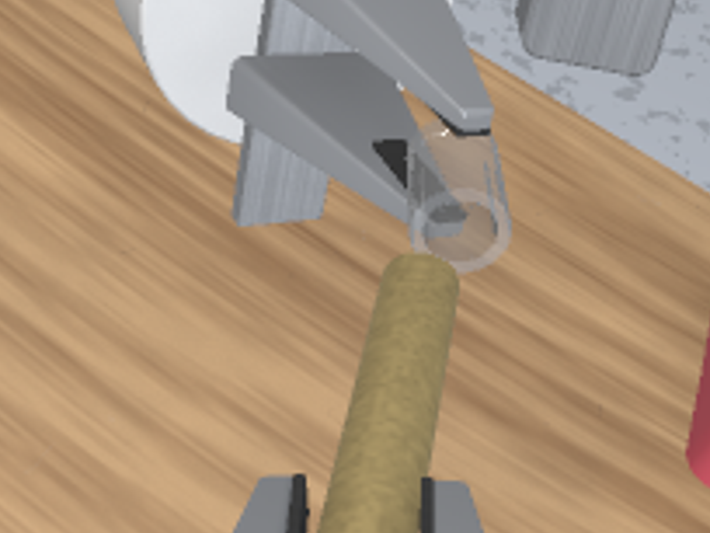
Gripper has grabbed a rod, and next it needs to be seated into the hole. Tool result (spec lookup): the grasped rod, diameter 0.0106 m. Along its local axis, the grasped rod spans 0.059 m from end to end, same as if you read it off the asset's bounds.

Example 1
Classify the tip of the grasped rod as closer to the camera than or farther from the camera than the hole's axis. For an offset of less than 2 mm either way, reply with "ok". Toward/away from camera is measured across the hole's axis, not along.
closer
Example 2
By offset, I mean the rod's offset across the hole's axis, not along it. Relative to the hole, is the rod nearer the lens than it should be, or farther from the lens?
Nearer
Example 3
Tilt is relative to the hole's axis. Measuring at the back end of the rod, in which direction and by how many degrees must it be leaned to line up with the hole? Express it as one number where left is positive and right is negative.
-10°
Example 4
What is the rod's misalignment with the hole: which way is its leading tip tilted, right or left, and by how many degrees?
Right, 10 degrees
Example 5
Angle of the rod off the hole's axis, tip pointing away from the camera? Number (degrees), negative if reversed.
-3
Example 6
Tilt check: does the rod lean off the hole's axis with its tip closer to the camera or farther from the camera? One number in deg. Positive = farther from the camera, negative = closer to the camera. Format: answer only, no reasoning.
-3
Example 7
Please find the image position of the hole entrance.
[460, 231]
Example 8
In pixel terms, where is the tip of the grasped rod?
[420, 282]
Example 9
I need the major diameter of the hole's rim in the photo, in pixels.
75 px
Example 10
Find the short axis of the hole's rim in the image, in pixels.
61 px
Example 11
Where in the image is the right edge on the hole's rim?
[497, 228]
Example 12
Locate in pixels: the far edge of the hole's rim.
[462, 261]
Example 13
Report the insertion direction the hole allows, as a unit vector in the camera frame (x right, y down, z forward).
[-0.05, -0.43, 0.90]
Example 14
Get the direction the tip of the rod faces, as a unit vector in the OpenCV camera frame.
[0.12, -0.49, 0.86]
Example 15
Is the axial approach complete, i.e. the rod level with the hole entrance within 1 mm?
no
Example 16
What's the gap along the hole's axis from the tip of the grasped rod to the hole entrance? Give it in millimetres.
27.5 mm
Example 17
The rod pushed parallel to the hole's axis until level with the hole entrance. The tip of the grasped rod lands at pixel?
[415, 176]
